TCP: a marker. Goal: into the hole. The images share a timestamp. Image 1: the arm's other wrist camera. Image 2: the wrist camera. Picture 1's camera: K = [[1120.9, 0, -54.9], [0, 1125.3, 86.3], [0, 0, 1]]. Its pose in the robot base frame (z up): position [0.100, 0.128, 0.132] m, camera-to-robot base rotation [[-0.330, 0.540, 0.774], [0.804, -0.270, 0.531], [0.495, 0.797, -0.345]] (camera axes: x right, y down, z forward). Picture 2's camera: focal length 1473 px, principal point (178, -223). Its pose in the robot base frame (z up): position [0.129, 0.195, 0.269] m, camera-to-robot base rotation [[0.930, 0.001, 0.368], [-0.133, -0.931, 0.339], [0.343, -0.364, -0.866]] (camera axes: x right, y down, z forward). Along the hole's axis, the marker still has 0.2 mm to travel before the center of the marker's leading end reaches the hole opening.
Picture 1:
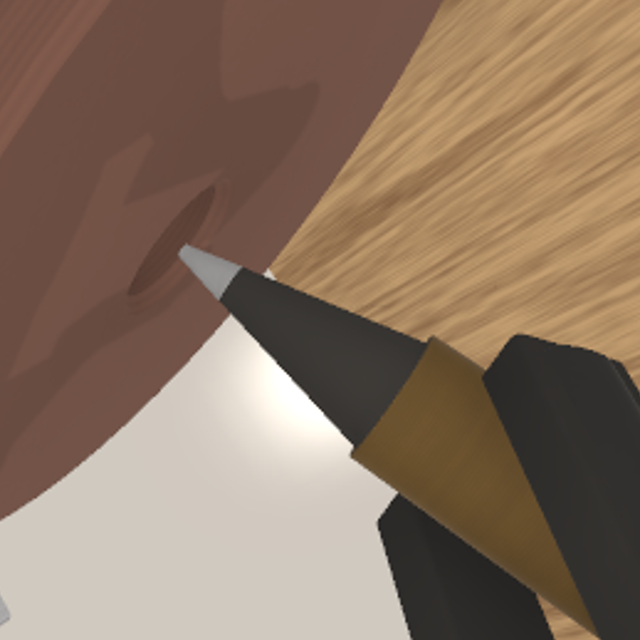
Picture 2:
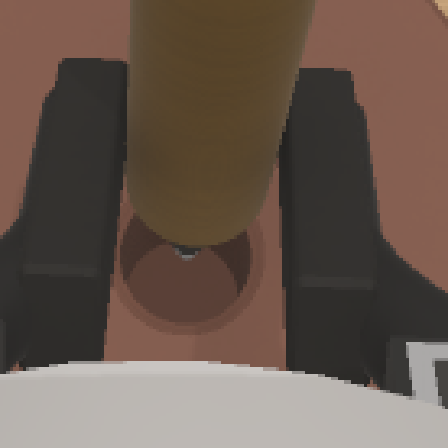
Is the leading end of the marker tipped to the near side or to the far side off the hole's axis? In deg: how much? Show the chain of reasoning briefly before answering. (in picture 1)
If it were straight, the marker would be seen about 75° from end-on
It's seen about 82° from end-on
Its rear end leans 82 - 75 = 7° to the far side, so its leading end points to the near side
Answer: Near side, 7°

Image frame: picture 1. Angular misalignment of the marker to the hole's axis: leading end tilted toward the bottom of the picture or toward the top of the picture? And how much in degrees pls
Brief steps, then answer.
Leading end at (182, 249)
30 mm back along its center line: (468, 449)
If it were straight, that would be at (460, 465)
The difference has a component of 18.0 px toward the top of the picture
At about 11.59 px/mm, that's 18.0 / 11.59 = 1.6 mm
Its rear end leans asin(1.6 / 30) = 3° that way, so its leading end points toward the bottom of the picture
Answer: Down, 3°
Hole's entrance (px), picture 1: (180, 248)
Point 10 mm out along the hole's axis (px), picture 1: (264, 313)
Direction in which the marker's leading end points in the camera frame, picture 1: [-0.76, -0.53, 0.38]
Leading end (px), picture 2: (186, 253)
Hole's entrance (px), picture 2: (186, 252)
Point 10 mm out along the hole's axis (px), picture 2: (187, 232)
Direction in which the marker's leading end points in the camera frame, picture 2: [-0.04, 0.59, 0.81]
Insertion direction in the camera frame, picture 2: [-0.01, 0.48, 0.88]
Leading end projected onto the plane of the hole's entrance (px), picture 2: (186, 253)
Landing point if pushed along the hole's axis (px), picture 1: (180, 248)

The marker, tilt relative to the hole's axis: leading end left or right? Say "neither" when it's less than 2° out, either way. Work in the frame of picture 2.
neither
